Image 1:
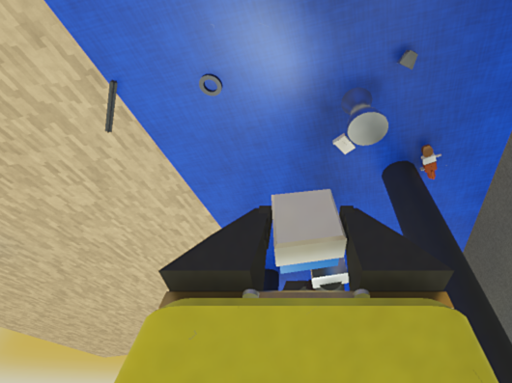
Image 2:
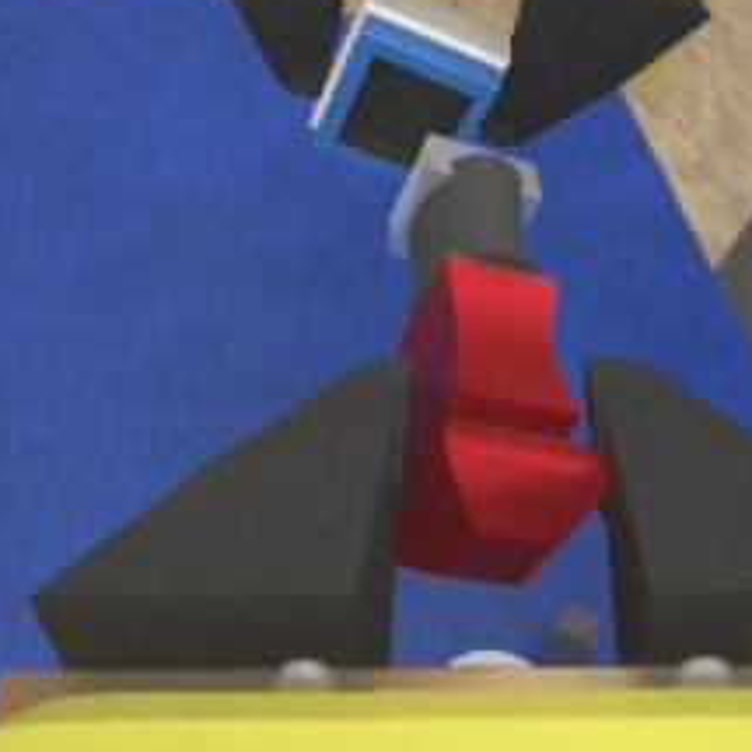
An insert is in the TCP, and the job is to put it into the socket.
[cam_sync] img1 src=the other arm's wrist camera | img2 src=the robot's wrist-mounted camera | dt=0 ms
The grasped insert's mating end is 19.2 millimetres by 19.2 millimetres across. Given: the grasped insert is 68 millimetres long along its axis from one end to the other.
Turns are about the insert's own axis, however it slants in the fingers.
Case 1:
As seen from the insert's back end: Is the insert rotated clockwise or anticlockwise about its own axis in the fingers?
clockwise
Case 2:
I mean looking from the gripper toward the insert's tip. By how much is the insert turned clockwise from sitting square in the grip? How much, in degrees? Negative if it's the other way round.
+24.2
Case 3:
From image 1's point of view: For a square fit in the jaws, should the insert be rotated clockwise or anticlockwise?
clockwise
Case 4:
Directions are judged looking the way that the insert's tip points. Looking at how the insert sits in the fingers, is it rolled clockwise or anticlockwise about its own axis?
clockwise
